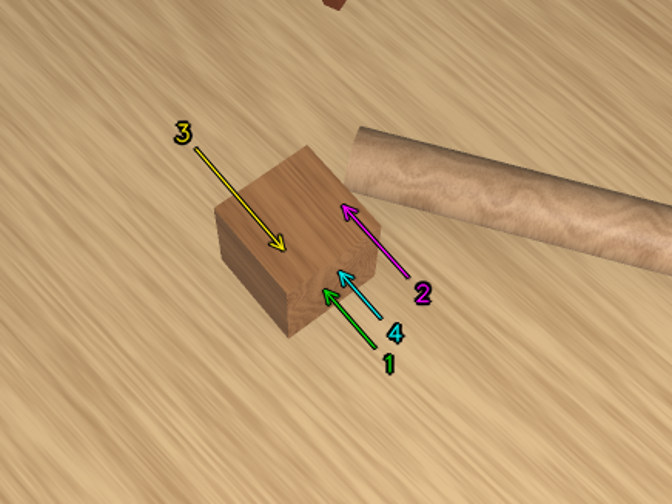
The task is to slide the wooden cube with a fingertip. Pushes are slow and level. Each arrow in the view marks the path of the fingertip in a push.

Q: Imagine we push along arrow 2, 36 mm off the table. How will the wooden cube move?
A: It slides, and turns counterclockwise by about 30° (seen from above).
